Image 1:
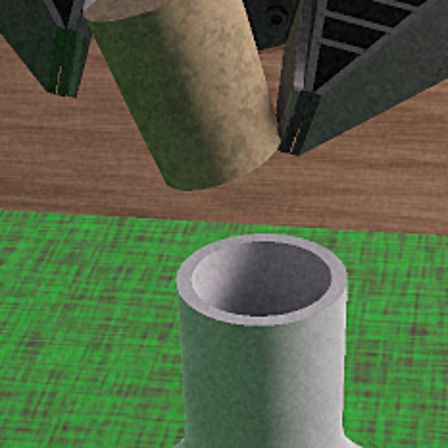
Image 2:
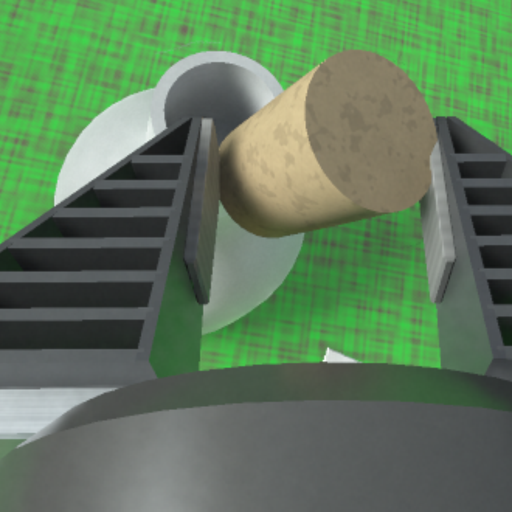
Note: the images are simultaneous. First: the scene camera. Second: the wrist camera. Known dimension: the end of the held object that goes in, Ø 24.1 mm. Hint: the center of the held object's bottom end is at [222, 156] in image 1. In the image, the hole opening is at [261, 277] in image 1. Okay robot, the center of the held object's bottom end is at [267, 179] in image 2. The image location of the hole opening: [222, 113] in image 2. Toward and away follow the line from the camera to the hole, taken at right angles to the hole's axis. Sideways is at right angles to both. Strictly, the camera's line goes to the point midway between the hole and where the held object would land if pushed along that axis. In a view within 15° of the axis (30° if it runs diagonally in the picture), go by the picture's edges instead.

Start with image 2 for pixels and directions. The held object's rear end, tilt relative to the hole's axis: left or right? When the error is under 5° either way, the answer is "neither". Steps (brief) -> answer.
Lower end at [267, 179]
30 mm back along its center line: [367, 132]
If it were straight, that would be at [311, 119]
The difference has a component of 58.2 px right
At about 6.66 px/mm, that's 58.2 / 6.66 = 8.7 mm
Its rear end leans asin(8.7 / 30) = 17° that way, so its lower end points left
Answer: right
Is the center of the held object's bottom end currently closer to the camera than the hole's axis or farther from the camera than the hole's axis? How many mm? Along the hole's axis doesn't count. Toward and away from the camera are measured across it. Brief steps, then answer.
Image 2: lower end at [267, 179], hole at [222, 113]
Image 1: lower end at [222, 156], hole at [261, 277]
Let g be the gap along the axis, d the offset away from image 2's camera, and s the offset to the right in image 2
s ≈ 13.9 mm
In image 2 it looks -8.2 mm out along the axis: 0.41 g + 0.91 d - 0.11 s = -8.2
In image 1 it looks 21.3 mm out along the axis: 0.85 g - 0.48 d + 0.23 s = 21.3
Solving: g = 13.7 mm, d = -13.5 mm
Answer: 13.5 mm closer
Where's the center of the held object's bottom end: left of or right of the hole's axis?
right
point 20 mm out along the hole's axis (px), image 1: [260, 171]
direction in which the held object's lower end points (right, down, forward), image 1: [0.34, 0.74, 0.58]
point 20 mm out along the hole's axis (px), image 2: [239, 72]
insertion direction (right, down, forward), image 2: [-0.29, 0.34, 0.89]
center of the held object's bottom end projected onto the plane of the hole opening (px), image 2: [253, 198]
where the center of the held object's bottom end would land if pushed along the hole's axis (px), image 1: [224, 225]
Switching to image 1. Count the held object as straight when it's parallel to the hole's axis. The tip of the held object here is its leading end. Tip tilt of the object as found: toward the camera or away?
As found, the tip is tilted 2° toward the camera.
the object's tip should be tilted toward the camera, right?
no
